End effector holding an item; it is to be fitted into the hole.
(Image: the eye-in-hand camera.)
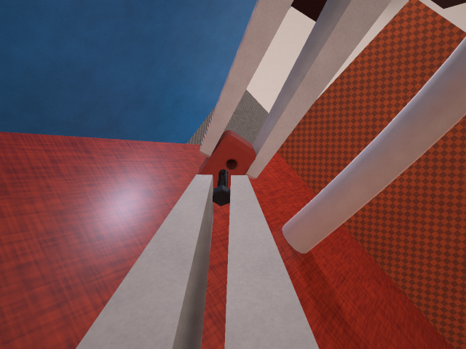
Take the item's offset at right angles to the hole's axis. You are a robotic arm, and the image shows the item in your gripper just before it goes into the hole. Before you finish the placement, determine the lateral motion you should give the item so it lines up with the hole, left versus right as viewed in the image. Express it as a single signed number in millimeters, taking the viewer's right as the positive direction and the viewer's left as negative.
+4 mm
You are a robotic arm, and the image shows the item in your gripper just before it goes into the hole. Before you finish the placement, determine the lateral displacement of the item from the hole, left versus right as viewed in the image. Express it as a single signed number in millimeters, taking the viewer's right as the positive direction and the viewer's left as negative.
-4 mm
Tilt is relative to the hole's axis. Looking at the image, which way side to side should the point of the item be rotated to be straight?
Left
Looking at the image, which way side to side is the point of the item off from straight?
Right
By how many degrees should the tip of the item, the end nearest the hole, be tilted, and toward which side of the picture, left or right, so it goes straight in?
3° to the left
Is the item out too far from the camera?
No
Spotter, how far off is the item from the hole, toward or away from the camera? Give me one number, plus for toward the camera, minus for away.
+1 mm
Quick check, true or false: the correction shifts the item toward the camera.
False
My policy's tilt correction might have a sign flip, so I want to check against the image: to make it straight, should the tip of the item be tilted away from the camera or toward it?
The tip should be tilted away from the camera.
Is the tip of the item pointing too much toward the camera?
Yes
